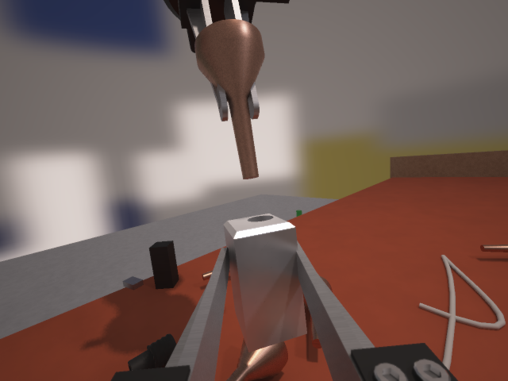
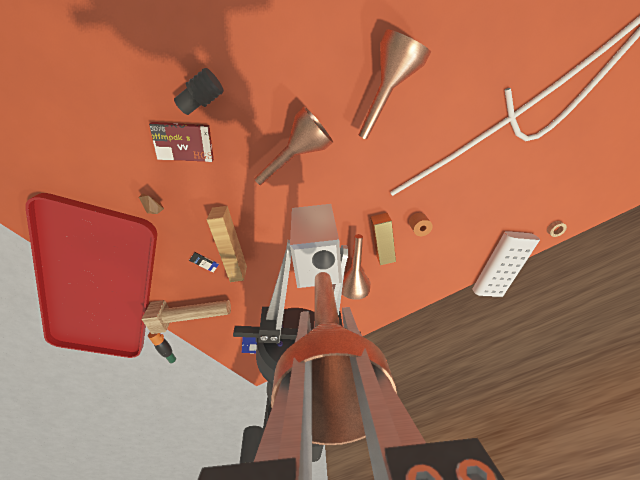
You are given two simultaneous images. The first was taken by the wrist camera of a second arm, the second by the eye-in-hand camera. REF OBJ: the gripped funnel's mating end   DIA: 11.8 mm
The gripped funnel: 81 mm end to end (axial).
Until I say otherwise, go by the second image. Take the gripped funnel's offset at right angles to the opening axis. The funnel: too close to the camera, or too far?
Too close

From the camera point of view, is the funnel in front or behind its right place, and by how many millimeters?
In front, 3.3 mm

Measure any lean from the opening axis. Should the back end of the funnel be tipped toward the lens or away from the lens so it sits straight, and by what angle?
Away from the lens, 9°

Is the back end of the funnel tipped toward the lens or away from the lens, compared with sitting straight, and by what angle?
Toward the lens, 9°

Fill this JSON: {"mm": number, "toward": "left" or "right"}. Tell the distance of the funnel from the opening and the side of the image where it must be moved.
{"mm": 1.8, "toward": "right"}

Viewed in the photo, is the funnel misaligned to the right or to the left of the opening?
Left

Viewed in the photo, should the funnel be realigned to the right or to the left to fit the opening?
Right
